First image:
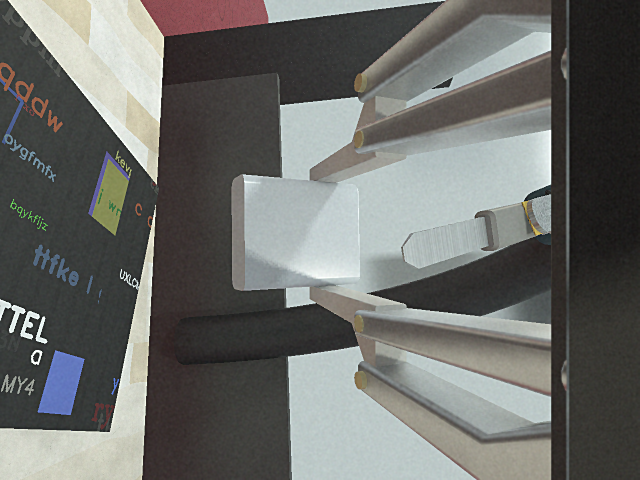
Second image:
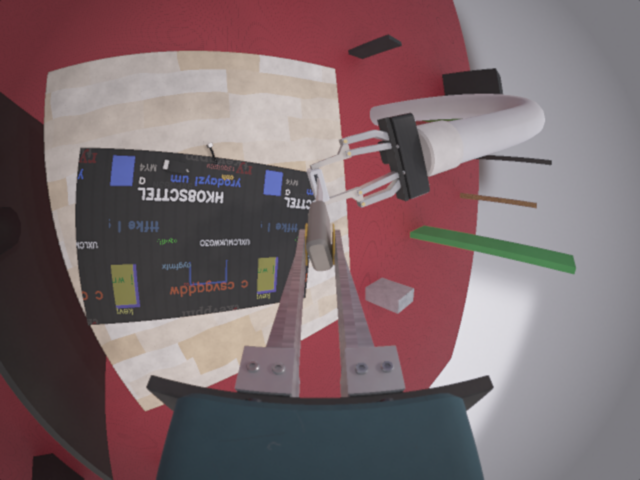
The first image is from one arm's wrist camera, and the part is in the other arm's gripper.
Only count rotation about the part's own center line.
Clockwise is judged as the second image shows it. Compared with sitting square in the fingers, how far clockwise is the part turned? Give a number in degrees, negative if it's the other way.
-14

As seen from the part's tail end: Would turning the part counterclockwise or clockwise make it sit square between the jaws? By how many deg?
clockwise, 14 degrees

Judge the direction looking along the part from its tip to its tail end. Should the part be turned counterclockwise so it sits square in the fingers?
yes
